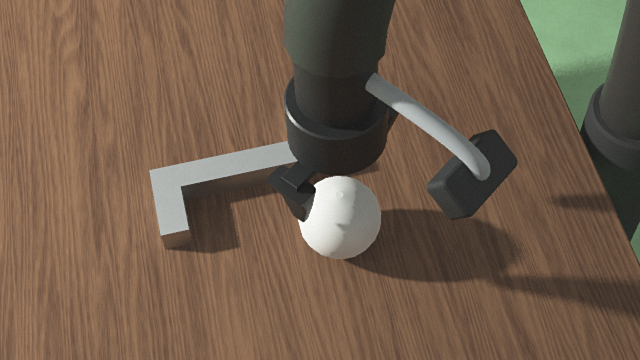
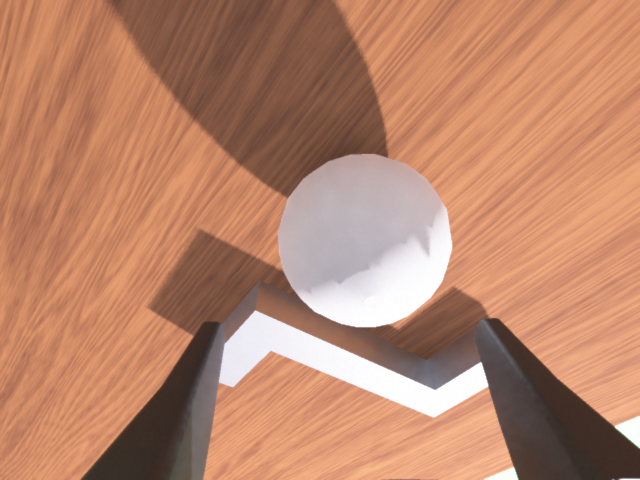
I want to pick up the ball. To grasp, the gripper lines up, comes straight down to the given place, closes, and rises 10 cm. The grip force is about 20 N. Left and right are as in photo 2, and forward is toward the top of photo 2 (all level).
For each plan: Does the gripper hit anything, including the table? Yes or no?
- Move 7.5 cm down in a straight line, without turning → Yes
